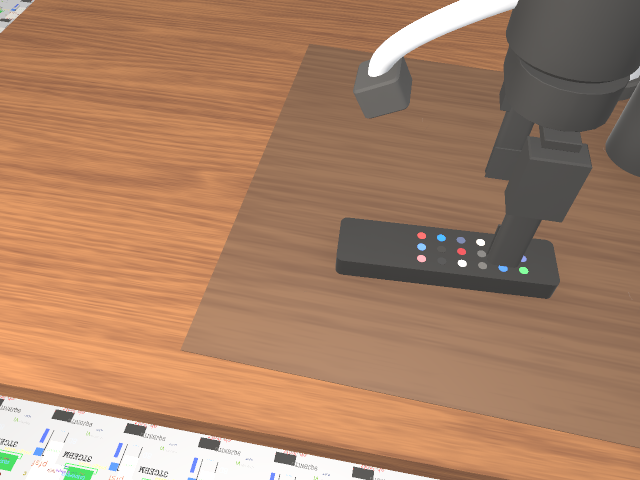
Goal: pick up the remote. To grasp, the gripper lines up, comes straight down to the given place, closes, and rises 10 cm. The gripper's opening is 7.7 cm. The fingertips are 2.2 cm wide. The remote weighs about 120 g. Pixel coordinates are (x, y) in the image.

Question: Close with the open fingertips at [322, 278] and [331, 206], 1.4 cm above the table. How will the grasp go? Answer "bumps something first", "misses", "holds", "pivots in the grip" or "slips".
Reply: slips
